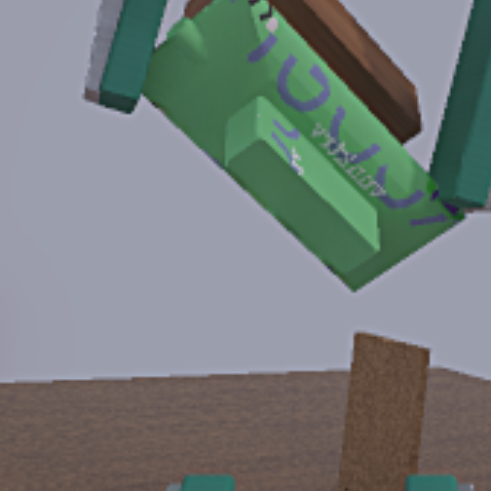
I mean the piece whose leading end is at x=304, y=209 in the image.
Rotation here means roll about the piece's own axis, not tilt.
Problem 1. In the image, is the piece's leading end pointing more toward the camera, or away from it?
Toward
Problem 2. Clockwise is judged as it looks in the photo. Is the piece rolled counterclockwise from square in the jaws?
No
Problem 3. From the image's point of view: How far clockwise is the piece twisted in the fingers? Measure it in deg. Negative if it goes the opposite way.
+30
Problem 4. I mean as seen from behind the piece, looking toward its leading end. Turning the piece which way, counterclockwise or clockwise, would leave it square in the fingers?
Clockwise
